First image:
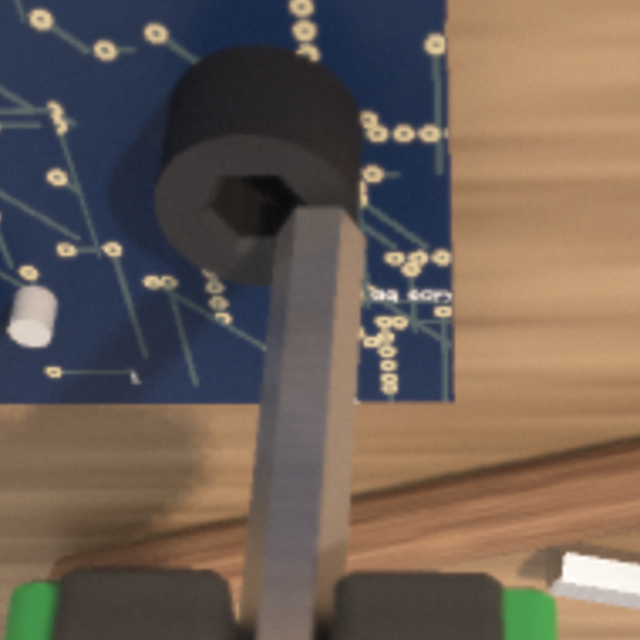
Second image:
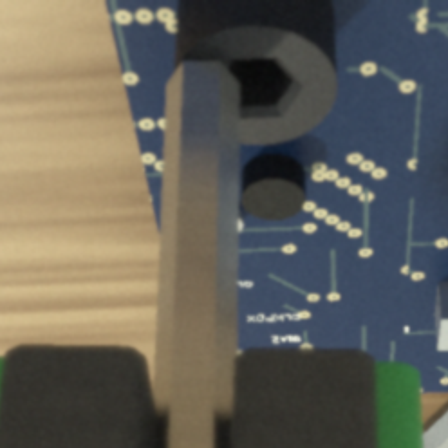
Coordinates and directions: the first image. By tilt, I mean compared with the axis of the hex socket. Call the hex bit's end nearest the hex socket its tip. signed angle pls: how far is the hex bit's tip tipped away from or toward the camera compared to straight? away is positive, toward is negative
+2°

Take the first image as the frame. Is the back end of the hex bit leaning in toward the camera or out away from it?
toward

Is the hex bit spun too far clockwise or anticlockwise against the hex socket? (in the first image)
clockwise

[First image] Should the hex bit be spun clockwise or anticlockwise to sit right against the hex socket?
anticlockwise

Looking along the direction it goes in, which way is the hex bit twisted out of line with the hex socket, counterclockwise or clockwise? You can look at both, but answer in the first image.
It's twisted 3° clockwise out of line.

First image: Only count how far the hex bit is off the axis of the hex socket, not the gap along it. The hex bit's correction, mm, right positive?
-4.2 mm

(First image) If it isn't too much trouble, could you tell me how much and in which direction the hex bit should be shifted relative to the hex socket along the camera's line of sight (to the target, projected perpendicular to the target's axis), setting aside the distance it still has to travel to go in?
0.6 mm toward the camera

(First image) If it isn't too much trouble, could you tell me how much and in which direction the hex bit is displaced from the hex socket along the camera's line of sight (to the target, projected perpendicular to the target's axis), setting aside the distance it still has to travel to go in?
0.6 mm away from the camera

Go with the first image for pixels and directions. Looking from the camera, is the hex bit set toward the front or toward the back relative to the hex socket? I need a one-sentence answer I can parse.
It is set toward the back.
